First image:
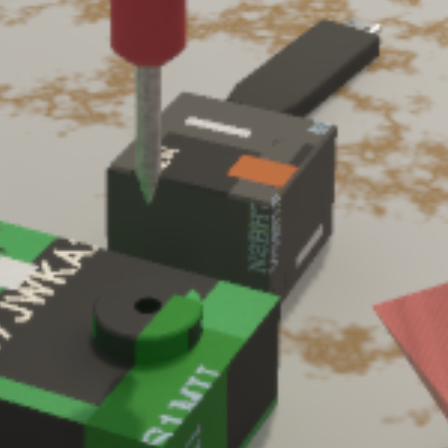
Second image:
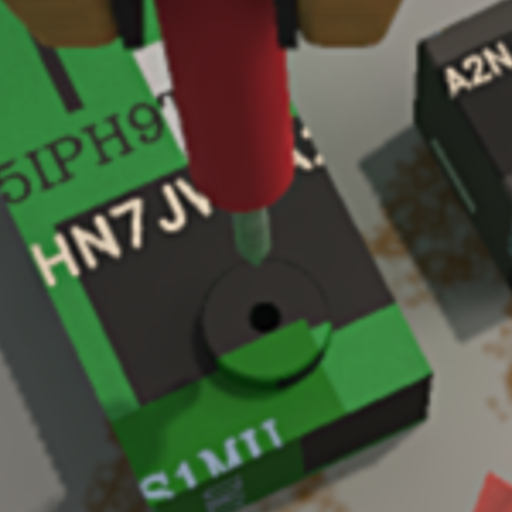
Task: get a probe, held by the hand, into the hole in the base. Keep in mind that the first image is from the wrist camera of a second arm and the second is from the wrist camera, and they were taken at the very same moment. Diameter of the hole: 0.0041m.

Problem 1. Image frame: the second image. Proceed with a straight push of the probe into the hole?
Yes. It's lined up and straight, so push it straight in.
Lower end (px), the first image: (148, 202)
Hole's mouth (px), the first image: (147, 305)
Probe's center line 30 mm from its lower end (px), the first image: (148, 15)
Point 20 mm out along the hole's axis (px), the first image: (147, 189)
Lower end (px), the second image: (256, 263)
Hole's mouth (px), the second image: (264, 317)
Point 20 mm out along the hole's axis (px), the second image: (255, 254)
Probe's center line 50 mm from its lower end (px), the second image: (223, 37)
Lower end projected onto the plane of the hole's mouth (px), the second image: (265, 318)
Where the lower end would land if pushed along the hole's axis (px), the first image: (148, 306)

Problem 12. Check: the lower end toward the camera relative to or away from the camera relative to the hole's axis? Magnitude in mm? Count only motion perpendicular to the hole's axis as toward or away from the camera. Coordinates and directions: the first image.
Toward, 0.1 mm
